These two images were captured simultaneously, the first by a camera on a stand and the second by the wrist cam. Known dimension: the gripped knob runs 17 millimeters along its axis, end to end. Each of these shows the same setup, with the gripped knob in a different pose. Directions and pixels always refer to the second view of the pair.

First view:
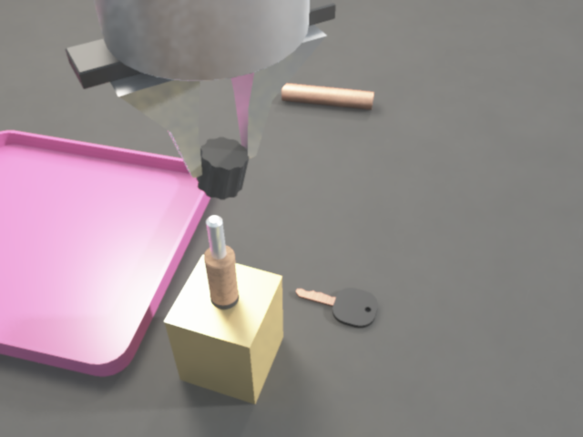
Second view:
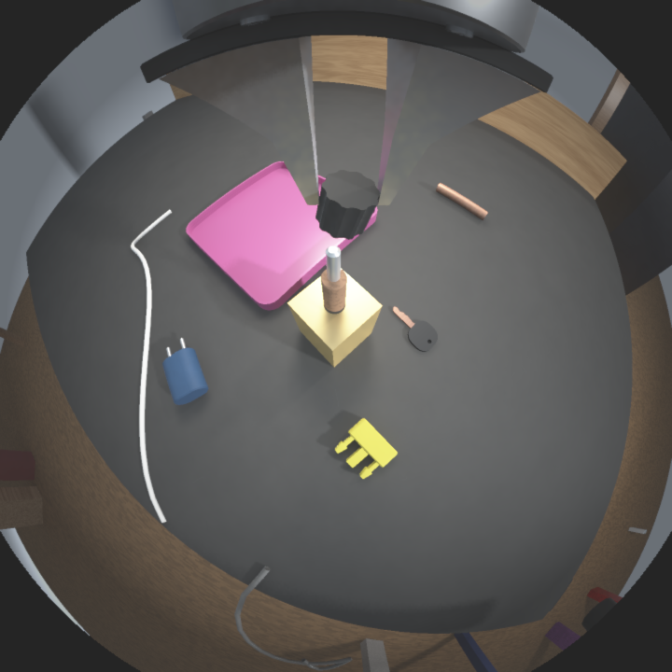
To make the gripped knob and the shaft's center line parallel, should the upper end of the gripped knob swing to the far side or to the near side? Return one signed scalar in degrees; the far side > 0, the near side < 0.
+6
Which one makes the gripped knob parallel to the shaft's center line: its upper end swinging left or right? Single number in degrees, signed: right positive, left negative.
-11
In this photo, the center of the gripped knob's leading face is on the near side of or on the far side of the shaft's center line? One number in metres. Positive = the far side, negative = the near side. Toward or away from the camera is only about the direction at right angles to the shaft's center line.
-0.003

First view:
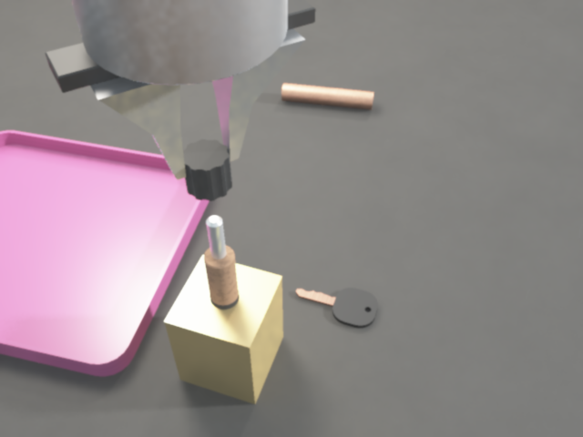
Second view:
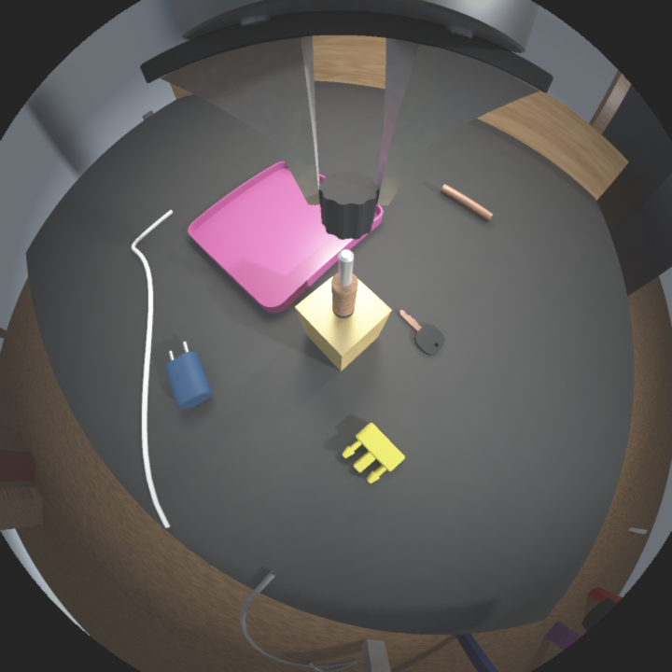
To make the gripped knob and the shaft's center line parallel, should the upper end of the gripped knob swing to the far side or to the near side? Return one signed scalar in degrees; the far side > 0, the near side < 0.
0
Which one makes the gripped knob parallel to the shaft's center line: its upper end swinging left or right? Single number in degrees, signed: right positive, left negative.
0
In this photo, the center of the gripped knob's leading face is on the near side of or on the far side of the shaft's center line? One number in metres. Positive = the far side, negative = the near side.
0.000

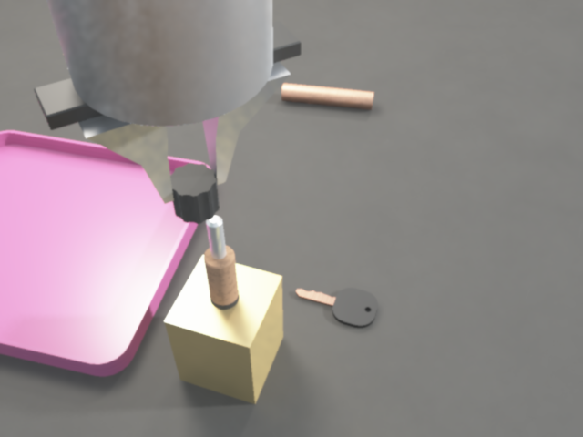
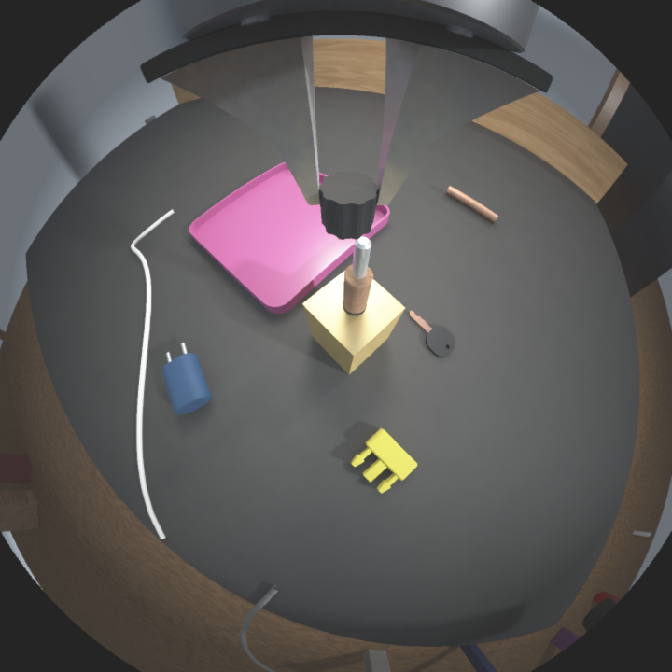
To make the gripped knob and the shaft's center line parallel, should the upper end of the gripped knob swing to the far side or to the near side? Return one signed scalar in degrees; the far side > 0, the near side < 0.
+2
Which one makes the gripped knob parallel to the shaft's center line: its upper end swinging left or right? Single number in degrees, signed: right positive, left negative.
0

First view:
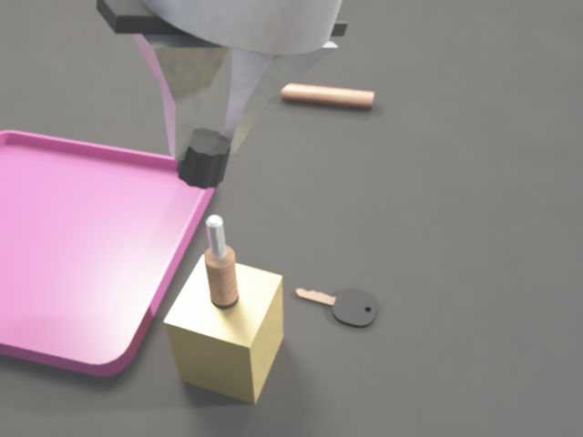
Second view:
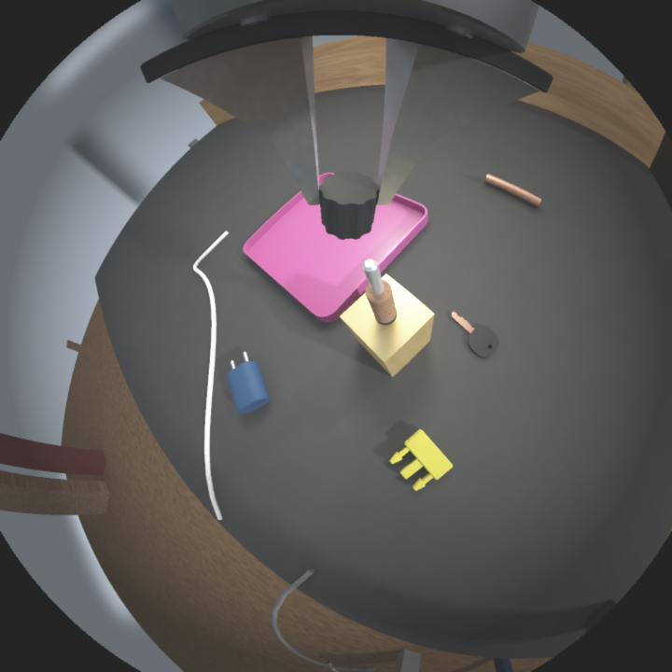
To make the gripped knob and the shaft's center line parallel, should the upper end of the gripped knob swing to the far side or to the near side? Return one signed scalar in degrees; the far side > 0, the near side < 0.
+6
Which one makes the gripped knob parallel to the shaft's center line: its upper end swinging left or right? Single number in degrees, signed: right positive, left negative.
-17
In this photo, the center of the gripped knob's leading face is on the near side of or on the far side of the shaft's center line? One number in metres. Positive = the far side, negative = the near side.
+0.003
